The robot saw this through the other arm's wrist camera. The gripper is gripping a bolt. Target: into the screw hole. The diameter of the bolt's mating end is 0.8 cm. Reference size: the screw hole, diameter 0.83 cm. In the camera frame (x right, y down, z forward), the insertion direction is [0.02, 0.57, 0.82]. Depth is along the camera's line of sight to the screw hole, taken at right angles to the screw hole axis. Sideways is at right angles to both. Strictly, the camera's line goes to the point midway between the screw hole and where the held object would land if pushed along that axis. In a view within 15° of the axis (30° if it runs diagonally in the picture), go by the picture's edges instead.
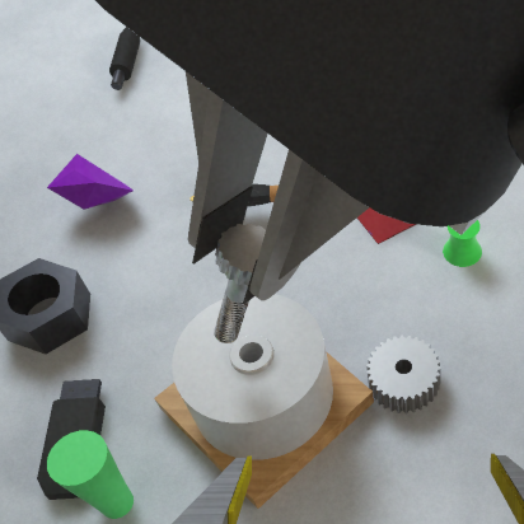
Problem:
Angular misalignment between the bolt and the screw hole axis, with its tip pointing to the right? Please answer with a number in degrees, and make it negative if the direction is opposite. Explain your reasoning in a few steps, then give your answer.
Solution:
Tip at (225, 334)
30 mm back along its center line: (242, 277)
If it were straight, that would be at (204, 280)
The difference has a component of 36.9 px to the right
At about 3.41 px/mm, that's 36.9 / 3.41 = 10.8 mm
Its upper end leans asin(10.8 / 30) = 21° that way, so its tip points to the left
=> -21

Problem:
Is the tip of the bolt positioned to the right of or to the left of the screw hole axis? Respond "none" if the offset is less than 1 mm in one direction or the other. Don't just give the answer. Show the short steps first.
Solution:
Tip at (225, 334), screw hole at (251, 352)
Gap along the axis ≈ 14.7 mm
Pushed straight in, it lands at (234, 357)
Its miss has a component of 16.9 px to the left
Scale that way ≈ 2.98 px/mm
Offset = 16.9 / 2.98 = 5.7 mm
=> left

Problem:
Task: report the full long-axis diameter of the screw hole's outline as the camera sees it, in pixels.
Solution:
25

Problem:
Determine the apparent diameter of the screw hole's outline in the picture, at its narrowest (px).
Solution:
20

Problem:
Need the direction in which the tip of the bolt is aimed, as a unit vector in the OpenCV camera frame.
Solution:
[-0.34, 0.61, 0.72]

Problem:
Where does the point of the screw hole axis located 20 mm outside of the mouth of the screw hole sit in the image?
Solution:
(239, 320)
